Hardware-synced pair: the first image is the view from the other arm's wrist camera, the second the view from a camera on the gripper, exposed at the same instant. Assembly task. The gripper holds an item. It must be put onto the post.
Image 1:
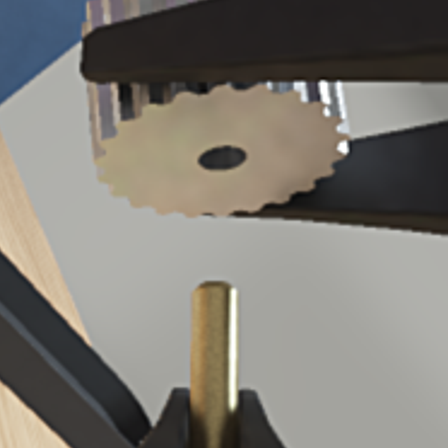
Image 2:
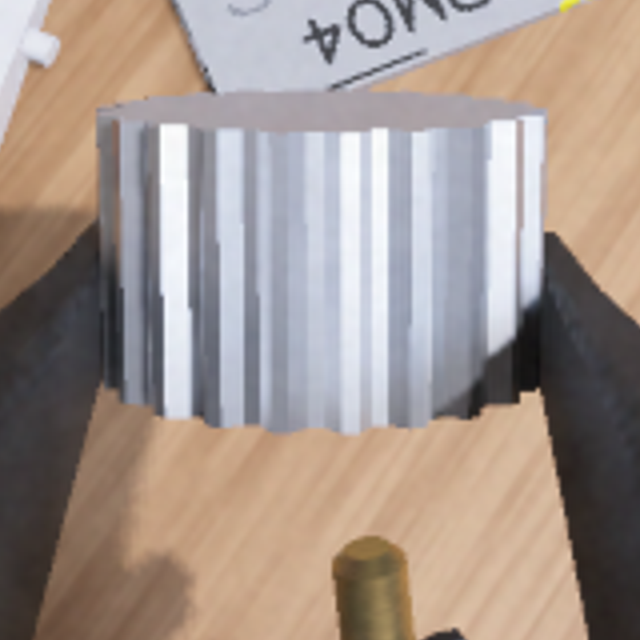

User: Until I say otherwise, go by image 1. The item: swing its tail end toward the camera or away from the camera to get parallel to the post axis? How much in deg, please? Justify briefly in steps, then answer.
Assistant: Leading end at (222, 158)
10 mm back along its center line: (212, 81)
If it were straight, that would be at (223, 74)
The difference has a component of 5.7 px away from the camera
At about 3.92 px/mm, that's 5.7 / 3.92 = 1.5 mm
Its tail end leans asin(1.5 / 10) = 9° that way, so its leading end points toward the camera
Final answer: Toward, 9°
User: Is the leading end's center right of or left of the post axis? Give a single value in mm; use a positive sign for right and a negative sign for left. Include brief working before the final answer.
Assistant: Leading end at (222, 158), post at (215, 283)
Gap along the axis ≈ 13.9 mm
Pushed straight on, it lands at (220, 279)
Its miss has a component of 5.5 px right
Scale that way ≈ 9.01 px/mm
Offset = 5.5 / 9.01 = 0.6 mm
Final answer: 0.6
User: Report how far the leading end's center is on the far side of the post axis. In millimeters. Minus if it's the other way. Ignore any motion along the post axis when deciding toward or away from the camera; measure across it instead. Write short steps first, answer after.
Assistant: Image 1: leading end at (222, 158), post at (215, 283)
Image 2: leading end at (322, 372), post at (367, 547)
Let g be the gap along the axis, d the offset away from image 1's camera, and s the offset to the right in image 1
s ≈ 0.6 mm
In image 1 it looks 13.9 mm out along the axis: 0.97 g - 0.25 d = 13.9
In image 2 it looks -1.6 mm across the axis (right is positive): 0.97 d + 0.23 s = -1.6
Solving: g = 13.9 mm, d = -1.8 mm
Final answer: -1.8
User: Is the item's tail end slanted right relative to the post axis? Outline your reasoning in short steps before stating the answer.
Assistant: Leading end at (222, 158)
10 mm back along its center line: (212, 81)
If it were straight, that would be at (223, 74)
The difference has a component of 10.8 px left
At about 8.76 px/mm, that's 10.8 / 8.76 = 1.2 mm
Its tail end leans asin(1.2 / 10) = 7° that way, so its leading end points right
Final answer: No
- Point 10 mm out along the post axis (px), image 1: (216, 197)
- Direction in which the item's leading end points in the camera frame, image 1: [0.12, 0.95, -0.28]
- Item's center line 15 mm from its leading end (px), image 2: (322, 145)
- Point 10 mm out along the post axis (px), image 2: (352, 416)
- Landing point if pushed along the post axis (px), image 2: (344, 557)
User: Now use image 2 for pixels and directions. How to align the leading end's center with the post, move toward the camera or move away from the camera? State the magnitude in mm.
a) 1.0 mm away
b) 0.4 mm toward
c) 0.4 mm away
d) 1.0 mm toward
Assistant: a
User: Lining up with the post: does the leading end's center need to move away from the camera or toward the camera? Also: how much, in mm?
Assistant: Away, 1.0 mm
